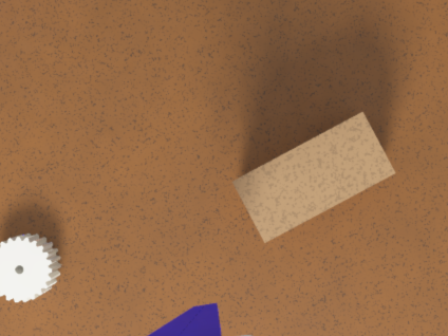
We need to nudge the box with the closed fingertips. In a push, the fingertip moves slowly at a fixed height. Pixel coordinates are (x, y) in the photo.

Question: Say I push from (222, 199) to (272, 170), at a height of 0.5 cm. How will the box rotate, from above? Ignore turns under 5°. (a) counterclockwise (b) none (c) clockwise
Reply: c
